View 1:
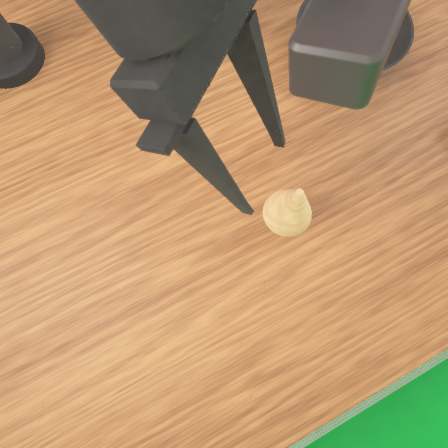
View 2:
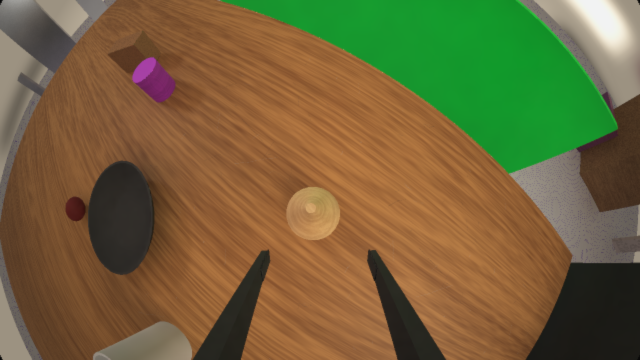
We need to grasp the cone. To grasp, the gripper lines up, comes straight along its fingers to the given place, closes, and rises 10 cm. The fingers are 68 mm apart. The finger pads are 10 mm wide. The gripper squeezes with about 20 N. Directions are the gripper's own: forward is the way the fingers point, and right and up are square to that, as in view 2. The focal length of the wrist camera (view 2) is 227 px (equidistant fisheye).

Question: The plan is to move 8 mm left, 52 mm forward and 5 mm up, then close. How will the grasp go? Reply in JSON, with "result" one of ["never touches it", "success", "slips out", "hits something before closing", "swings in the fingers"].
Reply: {"result": "success"}

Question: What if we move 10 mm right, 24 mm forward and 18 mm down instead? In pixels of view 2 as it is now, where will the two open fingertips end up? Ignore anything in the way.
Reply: [289, 258] and [372, 257]

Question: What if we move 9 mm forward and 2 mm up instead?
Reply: [272, 246] and [365, 246]

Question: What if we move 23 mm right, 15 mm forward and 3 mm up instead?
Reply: [303, 242] and [392, 240]

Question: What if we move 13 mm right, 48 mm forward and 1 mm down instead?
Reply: [294, 228] and [370, 227]
